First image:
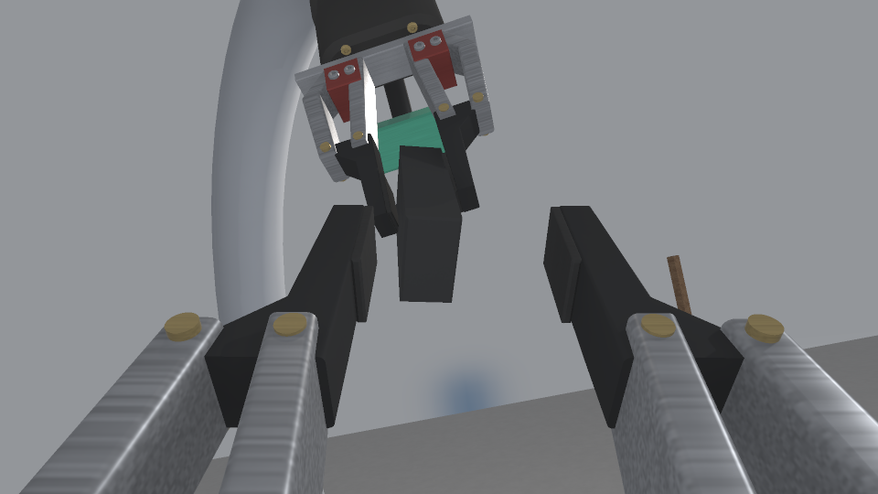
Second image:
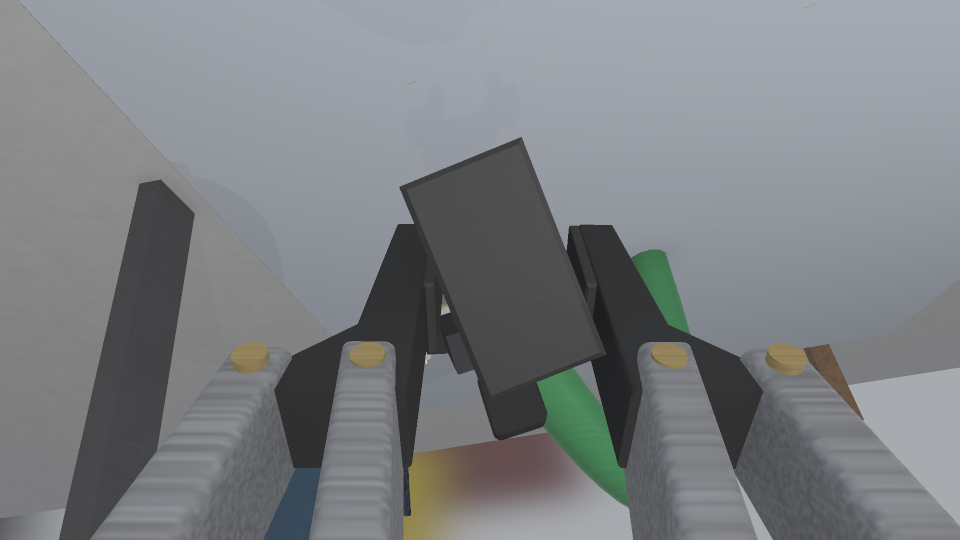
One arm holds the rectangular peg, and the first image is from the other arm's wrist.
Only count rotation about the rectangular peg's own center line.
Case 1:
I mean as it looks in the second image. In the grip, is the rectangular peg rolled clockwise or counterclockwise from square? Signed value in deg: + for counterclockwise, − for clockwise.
22
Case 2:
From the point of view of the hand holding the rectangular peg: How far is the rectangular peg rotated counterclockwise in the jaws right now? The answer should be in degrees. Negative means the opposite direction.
22
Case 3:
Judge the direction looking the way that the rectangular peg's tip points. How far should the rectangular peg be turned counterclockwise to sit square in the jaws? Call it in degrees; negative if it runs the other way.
-22
